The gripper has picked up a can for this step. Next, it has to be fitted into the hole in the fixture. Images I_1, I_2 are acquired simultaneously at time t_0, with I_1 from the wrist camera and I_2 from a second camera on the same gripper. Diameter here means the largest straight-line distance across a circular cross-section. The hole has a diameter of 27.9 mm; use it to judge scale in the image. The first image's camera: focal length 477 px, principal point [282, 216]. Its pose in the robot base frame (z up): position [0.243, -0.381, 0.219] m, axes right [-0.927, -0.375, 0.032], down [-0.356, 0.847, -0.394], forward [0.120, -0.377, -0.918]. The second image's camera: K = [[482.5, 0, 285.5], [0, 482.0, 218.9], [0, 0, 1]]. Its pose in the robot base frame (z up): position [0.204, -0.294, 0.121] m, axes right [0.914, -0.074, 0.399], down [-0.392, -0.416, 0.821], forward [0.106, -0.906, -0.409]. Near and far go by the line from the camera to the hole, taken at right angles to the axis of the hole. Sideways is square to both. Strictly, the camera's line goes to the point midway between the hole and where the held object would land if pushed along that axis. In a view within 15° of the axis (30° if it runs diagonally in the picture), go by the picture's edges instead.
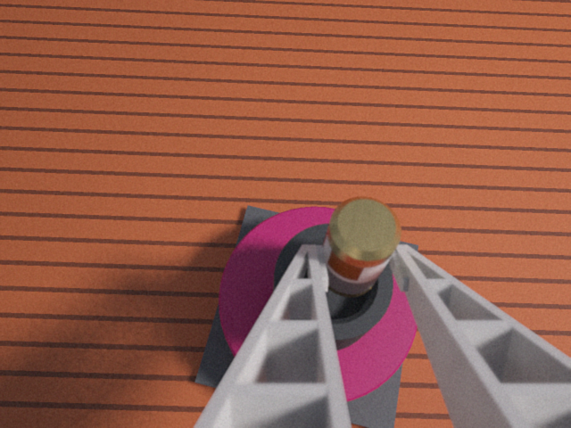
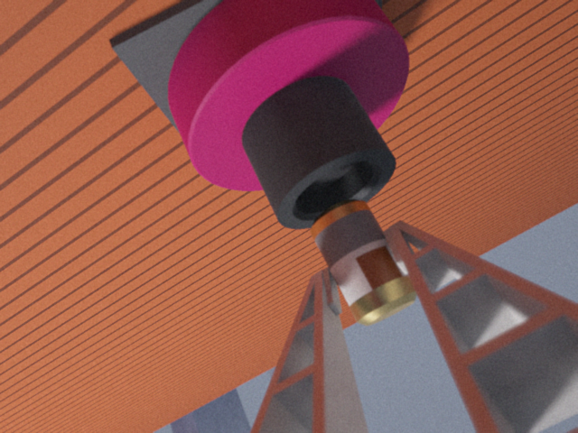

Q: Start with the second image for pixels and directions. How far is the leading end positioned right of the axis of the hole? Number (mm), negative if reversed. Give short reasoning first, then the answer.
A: Leading end at [335, 213], hole at [337, 192]
Gap along the axis ≈ 5.2 mm
Pushed straight in, it lands at [328, 200]
Its miss has a component of 11.1 px left
Scale that way ≈ 3.12 px/mm
Offset = 11.1 / 3.12 = 3.6 mm
=> -3.6

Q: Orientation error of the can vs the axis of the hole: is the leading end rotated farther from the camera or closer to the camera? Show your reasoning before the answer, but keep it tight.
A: If it were straight, the can would be seen about 68° from end-on
It's seen about 72° from end-on
Its tail end leans 72 - 68 = 4° farther from the camera, so its leading end points closer to the camera
=> Closer

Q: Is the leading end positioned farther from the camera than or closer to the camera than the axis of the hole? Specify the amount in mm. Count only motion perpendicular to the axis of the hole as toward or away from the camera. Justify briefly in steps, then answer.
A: The second image: leading end at [335, 213], hole at [337, 192]
The first image: leading end at [346, 270], hole at [333, 278]
Let g be the gap along the axis, d the offset away from the second image's camera, and s the offset to the right in the second image
s ≈ -3.6 mm
In the second image it looks 5.5 mm out along the axis: 0.91 g + 0.41 d + 0.01 s = 5.5
In the first image it looks 4.4 mm out along the axis: 0.3 g + 0.91 d - 0.3 s = 4.4
Solving: g = 5.2 mm, d = 1.9 mm
=> 1.9 mm farther

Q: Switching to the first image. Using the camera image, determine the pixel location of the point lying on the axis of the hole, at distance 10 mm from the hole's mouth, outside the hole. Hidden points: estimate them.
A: [337, 270]

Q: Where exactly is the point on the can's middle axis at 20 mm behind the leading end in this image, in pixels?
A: [356, 247]

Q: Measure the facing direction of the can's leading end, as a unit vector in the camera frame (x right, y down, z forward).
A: [-0.04, 0.46, 0.89]

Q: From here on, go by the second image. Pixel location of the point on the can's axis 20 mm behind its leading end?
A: [365, 267]

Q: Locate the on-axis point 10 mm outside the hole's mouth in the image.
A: [351, 218]

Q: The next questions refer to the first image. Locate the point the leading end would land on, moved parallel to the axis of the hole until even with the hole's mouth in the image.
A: [344, 274]
